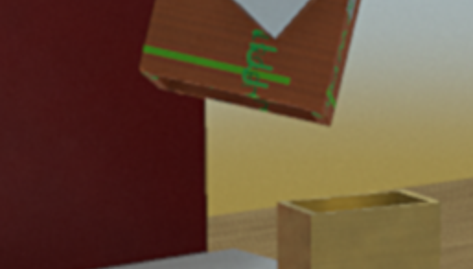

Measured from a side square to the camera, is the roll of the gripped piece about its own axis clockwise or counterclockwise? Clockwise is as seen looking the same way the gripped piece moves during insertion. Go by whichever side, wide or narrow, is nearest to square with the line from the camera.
clockwise
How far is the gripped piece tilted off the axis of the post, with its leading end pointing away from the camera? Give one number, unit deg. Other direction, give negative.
-15
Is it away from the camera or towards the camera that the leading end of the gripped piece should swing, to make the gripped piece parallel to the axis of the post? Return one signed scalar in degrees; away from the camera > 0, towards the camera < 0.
+15
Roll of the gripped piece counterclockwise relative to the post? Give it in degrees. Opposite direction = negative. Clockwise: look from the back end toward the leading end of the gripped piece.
-33
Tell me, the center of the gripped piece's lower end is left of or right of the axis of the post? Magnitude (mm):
left, 19.5 mm
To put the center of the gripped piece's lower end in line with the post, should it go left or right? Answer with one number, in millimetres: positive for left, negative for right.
-19.5
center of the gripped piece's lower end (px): (237, 99)
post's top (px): (358, 201)
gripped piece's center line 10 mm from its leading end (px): (251, 38)
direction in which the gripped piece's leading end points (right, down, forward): [-0.23, 0.97, -0.03]
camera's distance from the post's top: 32.8 cm
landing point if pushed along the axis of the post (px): (238, 203)
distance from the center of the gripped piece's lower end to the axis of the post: 19.5 mm
